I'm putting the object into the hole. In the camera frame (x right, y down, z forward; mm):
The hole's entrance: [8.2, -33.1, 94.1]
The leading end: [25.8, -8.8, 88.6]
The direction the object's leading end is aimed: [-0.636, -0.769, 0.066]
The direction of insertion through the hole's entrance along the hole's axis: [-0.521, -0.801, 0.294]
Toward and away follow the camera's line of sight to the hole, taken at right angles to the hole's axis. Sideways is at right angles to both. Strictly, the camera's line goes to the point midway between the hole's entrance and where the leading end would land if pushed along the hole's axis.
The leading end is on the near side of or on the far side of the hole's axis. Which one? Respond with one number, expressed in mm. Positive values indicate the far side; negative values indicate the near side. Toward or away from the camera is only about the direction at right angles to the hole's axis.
3.9

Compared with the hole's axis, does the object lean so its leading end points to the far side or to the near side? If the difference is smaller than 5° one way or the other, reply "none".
near side

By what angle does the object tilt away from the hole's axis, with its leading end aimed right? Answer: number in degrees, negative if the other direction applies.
-2

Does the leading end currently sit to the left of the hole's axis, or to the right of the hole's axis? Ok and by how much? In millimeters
right, 0.5 mm
